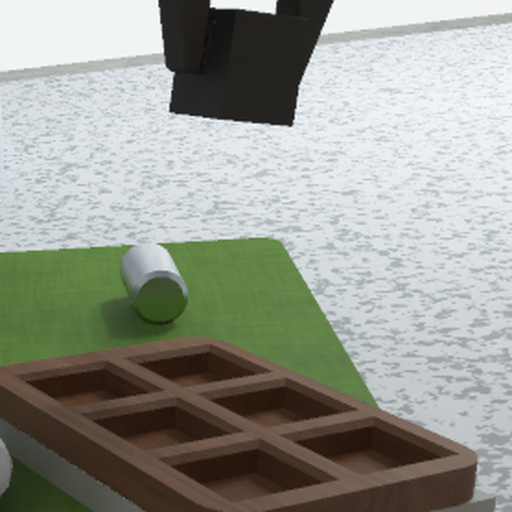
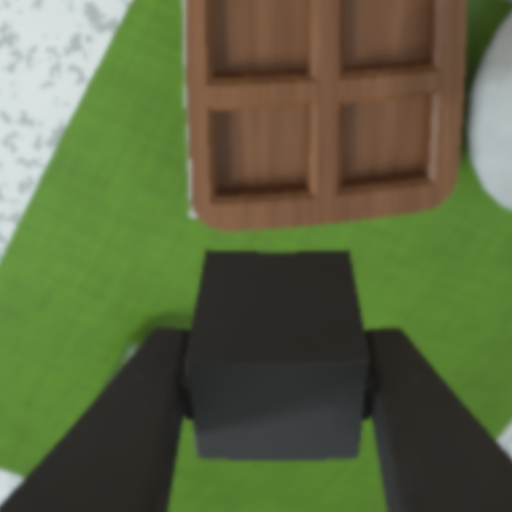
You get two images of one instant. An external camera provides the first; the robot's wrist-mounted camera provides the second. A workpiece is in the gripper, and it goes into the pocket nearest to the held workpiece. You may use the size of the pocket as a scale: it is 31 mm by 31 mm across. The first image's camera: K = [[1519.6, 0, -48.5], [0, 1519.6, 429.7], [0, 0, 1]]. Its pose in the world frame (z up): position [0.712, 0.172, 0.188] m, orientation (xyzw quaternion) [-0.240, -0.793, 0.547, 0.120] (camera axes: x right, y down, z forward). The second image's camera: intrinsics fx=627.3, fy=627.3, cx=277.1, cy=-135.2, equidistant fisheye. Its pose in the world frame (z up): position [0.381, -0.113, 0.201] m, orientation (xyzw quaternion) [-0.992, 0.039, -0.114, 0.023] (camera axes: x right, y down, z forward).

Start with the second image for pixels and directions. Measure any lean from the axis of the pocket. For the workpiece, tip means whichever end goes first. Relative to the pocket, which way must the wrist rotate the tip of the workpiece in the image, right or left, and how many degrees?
Left, 9 degrees
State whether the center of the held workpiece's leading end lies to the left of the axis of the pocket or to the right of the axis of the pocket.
Left
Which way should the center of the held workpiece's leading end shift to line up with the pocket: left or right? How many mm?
Right, 7 mm
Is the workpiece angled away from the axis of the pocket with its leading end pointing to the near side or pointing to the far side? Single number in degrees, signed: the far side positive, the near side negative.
-1
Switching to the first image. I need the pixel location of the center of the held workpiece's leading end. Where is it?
(230, 119)
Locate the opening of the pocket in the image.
(197, 364)
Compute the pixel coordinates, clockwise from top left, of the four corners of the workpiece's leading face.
(170, 113), (238, 120), (291, 126), (220, 119)
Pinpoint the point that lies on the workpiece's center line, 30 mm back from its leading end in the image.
(244, 21)
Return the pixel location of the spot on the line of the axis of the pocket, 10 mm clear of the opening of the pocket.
(199, 335)
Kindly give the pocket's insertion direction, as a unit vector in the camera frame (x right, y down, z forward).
[0.01, 0.94, 0.34]
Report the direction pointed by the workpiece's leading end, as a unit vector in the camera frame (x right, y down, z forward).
[-0.11, 0.97, 0.23]
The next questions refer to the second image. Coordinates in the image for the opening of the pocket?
(263, 155)
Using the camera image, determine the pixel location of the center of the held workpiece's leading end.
(277, 302)
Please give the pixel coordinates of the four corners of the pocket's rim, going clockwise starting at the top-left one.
(213, 112), (312, 107), (311, 193), (216, 199)
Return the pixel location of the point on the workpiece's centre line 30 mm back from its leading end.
(277, 407)
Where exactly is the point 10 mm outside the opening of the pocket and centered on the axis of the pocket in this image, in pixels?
(268, 167)
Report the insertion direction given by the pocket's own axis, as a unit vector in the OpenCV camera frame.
[-0.15, 0.05, 0.99]
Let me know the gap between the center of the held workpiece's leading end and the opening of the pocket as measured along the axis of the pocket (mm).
79 mm
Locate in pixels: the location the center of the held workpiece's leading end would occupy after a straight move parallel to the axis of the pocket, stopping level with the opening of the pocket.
(239, 157)
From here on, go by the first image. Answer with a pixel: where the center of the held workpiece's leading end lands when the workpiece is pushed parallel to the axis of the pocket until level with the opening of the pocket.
(216, 361)
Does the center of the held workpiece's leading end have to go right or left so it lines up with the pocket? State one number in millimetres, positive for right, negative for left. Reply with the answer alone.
-6
